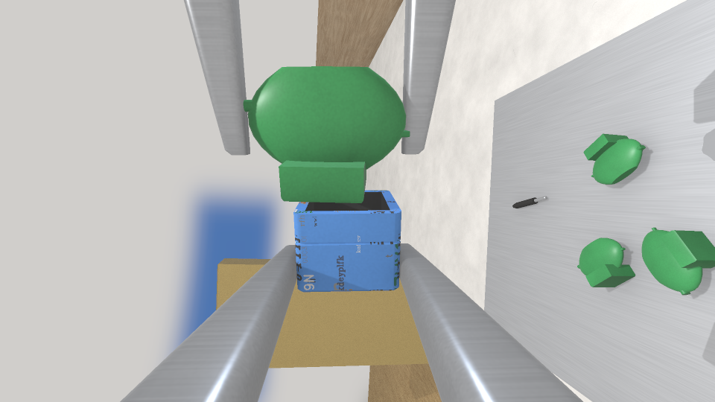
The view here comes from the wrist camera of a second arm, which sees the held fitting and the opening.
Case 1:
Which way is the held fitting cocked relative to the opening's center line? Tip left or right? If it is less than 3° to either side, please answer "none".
none

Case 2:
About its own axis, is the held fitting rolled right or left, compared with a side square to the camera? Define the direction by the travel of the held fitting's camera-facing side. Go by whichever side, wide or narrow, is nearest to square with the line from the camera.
left

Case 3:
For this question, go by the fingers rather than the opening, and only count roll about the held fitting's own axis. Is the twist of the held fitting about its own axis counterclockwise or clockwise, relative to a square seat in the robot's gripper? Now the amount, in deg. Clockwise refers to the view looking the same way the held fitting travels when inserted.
clockwise, 5°

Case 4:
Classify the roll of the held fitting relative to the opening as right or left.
left

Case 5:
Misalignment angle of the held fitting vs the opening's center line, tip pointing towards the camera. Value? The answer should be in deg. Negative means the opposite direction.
-5

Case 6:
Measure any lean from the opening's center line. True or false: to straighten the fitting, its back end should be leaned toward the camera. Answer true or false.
false
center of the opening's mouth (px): (347, 200)
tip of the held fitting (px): (328, 190)
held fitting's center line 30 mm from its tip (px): (325, 90)
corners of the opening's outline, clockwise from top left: (313, 192), (381, 191), (390, 210), (304, 211)
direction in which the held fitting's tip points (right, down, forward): [0.00, 0.94, 0.33]
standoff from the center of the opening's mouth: 3.2 mm
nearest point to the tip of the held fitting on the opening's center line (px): (347, 190)
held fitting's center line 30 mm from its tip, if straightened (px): (325, 90)
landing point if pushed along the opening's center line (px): (328, 200)
